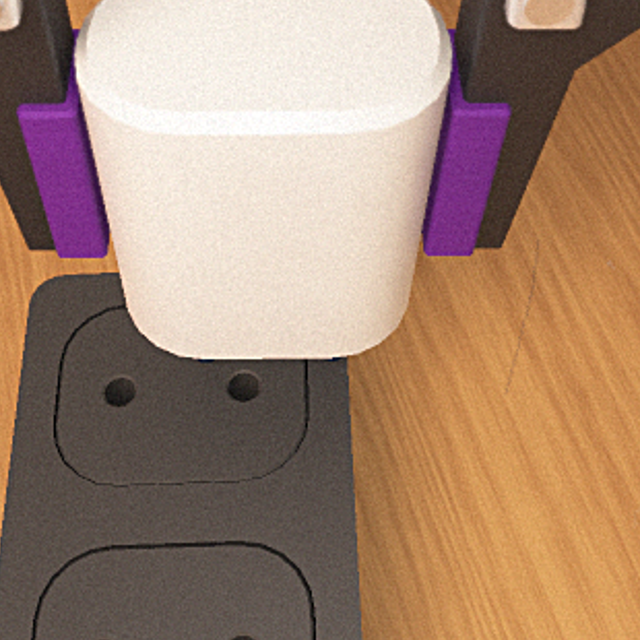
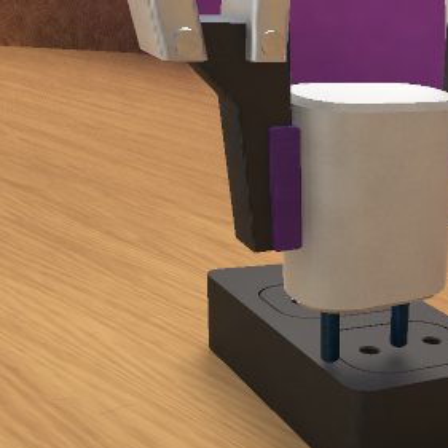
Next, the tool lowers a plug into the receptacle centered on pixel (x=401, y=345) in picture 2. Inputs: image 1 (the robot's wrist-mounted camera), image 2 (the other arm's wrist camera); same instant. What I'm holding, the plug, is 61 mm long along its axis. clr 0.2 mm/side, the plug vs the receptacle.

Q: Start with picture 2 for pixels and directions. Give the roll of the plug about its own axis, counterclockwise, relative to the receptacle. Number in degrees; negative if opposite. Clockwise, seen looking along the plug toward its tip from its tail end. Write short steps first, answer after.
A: Across its tip, its midline runs from (322, 361) to (405, 342)
Matched to the receptacle, that would run from (322, 361) to (405, 342)
So it's rolled about 0°
Answer: 0

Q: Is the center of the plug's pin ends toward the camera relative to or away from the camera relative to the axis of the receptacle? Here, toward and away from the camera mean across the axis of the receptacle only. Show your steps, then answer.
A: Picture 2: tip at (365, 351), receptacle at (401, 345)
Picture 1: tip at (268, 351), receptacle at (181, 388)
Let g be the gap along the axis, d the offset away from picture 2's camera, and s the offset to the right in picture 2
s ≈ -9.0 mm
In picture 2 it looks -2.3 mm out along the axis: 0.93 g + 0.37 d + 0.01 s = -2.3
In picture 1 it looks 14.3 mm across the axis (right is positive): -0.76 d - 0.65 s = 14.3
Solving: g = 2.0 mm, d = -11.1 mm
Answer: Toward

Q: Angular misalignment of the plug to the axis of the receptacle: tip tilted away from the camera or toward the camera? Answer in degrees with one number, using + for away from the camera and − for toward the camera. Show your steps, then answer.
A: If it were straight, the plug would be seen about 68° from end-on
It's seen about 63° from end-on
Its tail end leans 68 - 63 = 5° toward the camera, so its tip points away from the camera
Answer: 5

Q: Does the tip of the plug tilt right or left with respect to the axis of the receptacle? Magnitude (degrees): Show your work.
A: Tip at (365, 351)
50 mm back along its center line: (371, 145)
If it were straight, that would be at (377, 142)
The difference has a component of 4.9 px left
At about 4.63 px/mm, that's 4.9 / 4.63 = 1.1 mm
Its tail end leans asin(1.1 / 50) = 1° that way, so its tip points right
Answer: 1° right

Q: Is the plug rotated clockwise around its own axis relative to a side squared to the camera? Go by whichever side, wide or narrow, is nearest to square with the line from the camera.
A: No
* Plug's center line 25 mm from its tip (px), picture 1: (267, 250)
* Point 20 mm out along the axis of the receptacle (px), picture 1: (160, 322)
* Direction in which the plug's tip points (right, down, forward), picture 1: [0.00, 0.54, 0.84]
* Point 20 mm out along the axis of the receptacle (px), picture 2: (407, 270)
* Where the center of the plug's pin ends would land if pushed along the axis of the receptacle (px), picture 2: (364, 359)
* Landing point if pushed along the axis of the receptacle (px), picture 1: (269, 357)
